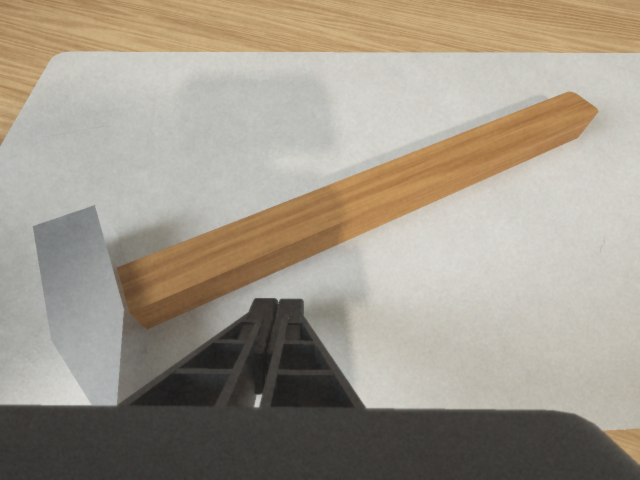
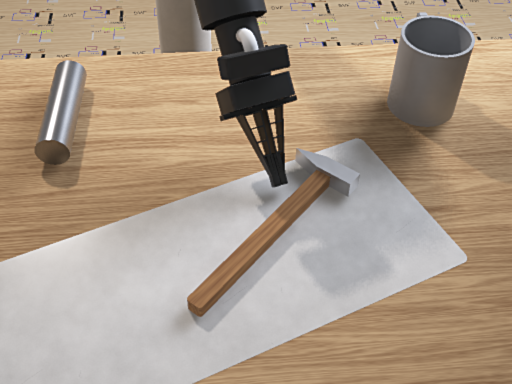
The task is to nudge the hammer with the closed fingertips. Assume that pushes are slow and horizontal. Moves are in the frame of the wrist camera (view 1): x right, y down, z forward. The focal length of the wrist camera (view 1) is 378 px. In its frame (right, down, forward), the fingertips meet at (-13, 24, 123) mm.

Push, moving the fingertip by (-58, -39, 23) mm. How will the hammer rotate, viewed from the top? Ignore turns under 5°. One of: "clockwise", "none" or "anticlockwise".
anticlockwise

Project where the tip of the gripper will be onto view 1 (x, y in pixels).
(136, 201)

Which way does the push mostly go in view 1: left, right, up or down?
left

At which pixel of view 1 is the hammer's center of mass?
(153, 280)

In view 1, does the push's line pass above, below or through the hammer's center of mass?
Above it

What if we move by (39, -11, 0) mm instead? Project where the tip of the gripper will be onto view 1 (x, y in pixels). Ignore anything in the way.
(398, 280)
